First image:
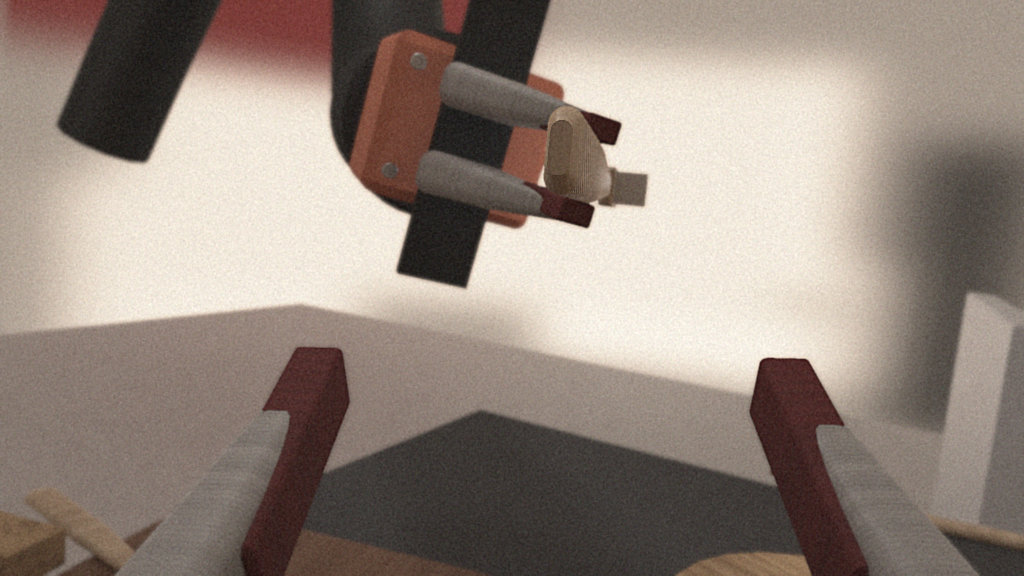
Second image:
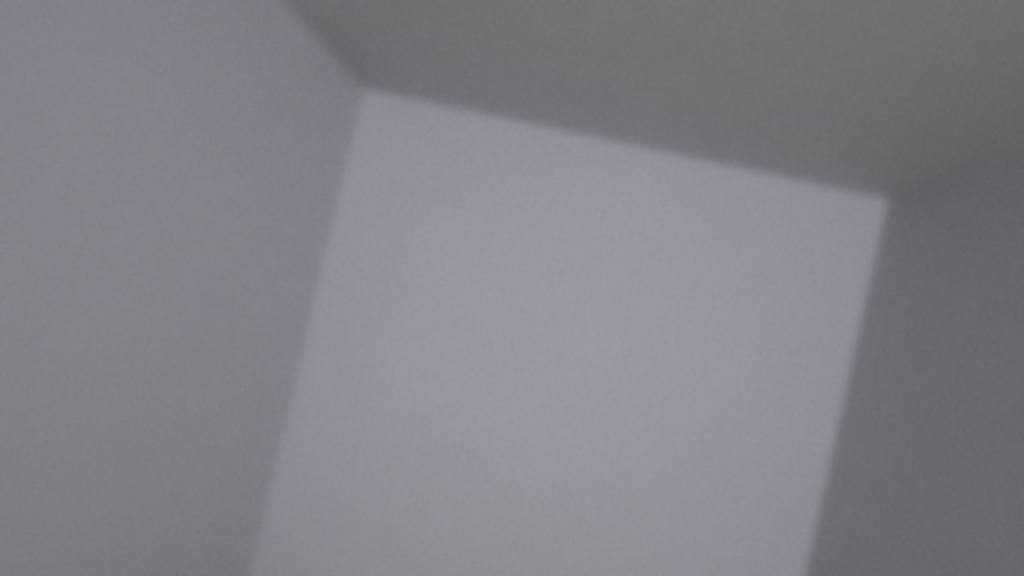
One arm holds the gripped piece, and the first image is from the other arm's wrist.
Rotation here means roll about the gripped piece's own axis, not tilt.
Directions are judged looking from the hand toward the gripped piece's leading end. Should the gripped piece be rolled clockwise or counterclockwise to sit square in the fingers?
Counterclockwise
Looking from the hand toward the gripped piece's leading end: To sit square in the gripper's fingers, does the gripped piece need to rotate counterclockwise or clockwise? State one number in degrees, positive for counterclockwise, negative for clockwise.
11.8
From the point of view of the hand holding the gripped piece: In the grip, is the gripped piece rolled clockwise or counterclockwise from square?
Clockwise
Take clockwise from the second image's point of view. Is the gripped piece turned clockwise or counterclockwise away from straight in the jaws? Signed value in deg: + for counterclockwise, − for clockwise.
-11.8
